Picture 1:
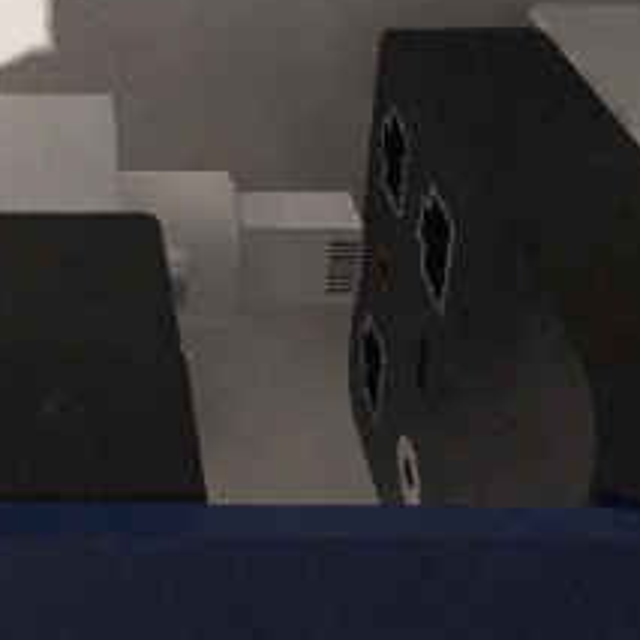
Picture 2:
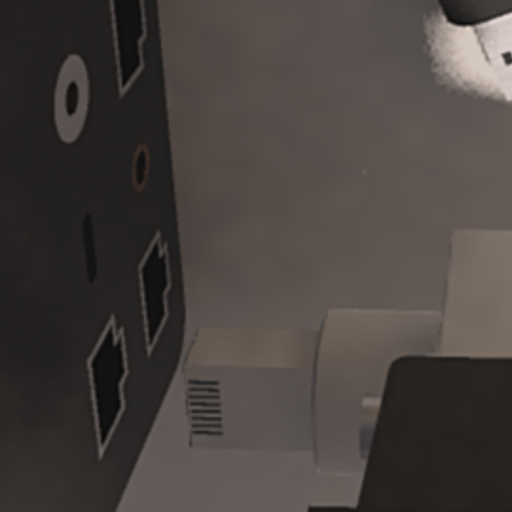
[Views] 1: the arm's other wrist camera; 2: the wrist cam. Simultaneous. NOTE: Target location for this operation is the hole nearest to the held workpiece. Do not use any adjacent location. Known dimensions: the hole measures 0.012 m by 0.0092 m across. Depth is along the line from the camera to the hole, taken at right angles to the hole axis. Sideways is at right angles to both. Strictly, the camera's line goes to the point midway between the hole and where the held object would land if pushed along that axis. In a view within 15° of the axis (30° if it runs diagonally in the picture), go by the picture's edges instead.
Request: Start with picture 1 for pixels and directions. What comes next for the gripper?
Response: It's lined up and straight, so slide it straight in.
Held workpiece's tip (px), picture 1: (354, 248)
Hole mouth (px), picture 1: (437, 248)
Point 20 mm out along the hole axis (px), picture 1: (275, 248)
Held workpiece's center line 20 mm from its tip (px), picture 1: (193, 247)
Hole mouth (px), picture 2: (106, 385)
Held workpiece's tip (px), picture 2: (193, 387)
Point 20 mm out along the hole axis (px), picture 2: (277, 389)
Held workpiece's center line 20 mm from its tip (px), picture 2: (365, 391)
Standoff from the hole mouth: 10.2 mm
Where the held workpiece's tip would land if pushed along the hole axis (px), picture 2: (106, 385)
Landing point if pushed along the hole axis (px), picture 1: (437, 248)
